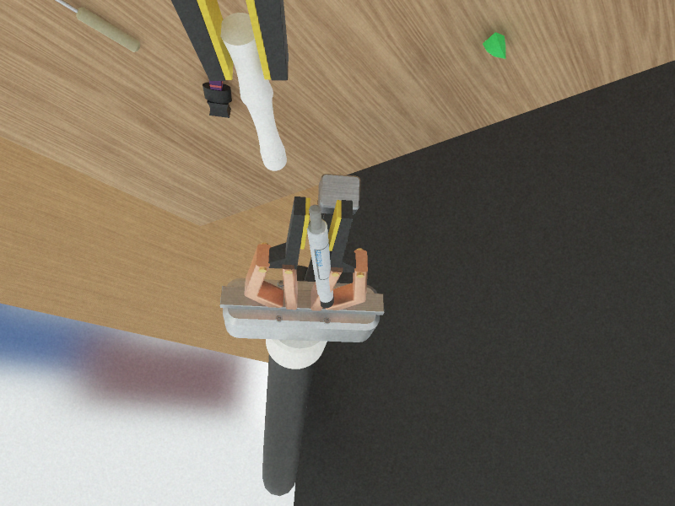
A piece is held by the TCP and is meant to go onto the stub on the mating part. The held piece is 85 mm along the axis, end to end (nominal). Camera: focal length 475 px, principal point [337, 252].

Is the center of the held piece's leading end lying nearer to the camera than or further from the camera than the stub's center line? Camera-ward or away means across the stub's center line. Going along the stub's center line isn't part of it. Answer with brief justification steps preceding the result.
Leading end at [275, 160], stub at [314, 208]
Gap along the axis ≈ 8.4 mm
Pushed straight on, it lands at [277, 171]
Its miss has a component of 42.9 px further from the camera
Scale that way ≈ 1.71 px/mm
Offset = 42.9 / 1.71 = 25.1 mm
So: Further
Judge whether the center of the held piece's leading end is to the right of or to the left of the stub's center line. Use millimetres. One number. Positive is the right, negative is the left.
-14.3
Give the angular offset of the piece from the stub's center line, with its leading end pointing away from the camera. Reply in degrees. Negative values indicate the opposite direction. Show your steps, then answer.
If it were straight, the piece would be seen about 39° from end-on
It's seen about 28° from end-on
Its back end leans 39 - 28 = 11° nearer to the camera, so its leading end points further from the camera
So: 11
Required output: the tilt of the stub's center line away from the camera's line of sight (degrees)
33°
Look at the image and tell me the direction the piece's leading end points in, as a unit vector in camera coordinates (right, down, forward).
[0.00, 0.28, 0.96]
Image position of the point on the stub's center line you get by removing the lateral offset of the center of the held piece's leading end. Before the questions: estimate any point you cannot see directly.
[313, 198]
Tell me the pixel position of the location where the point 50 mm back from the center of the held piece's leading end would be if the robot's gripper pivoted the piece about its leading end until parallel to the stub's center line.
[256, 78]
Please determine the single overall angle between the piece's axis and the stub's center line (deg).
11°
